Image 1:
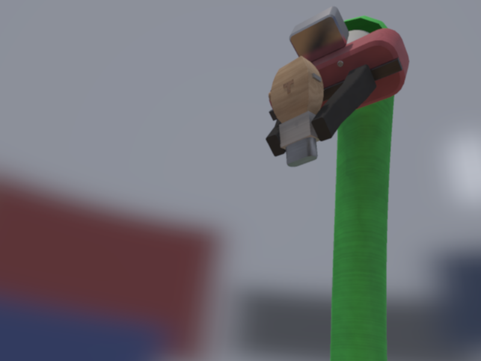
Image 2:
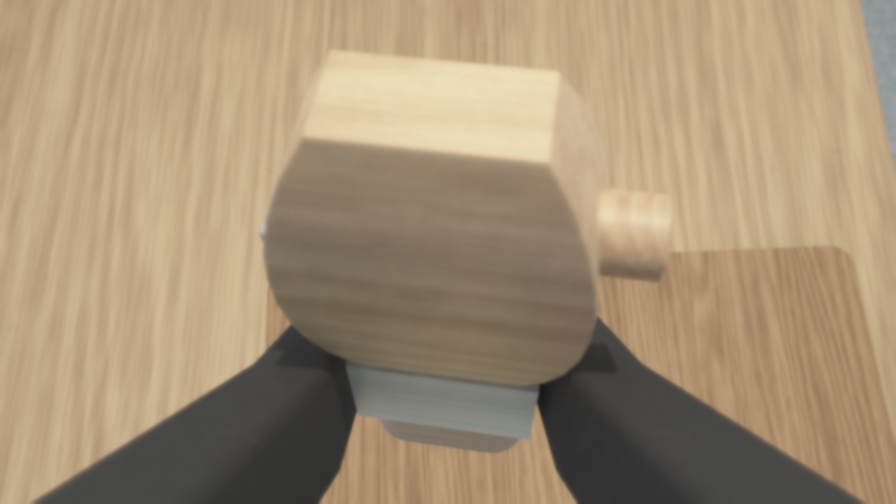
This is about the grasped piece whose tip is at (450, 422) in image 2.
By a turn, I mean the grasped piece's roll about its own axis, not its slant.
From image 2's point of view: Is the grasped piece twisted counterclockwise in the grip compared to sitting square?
No
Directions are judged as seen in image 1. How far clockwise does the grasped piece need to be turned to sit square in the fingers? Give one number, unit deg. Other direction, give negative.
9
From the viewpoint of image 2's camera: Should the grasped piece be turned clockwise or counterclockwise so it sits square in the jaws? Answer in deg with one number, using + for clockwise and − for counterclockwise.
-9
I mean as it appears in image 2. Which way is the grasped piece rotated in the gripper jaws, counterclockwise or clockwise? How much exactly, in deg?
Clockwise, 9°
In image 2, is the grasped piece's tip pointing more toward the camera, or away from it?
Away
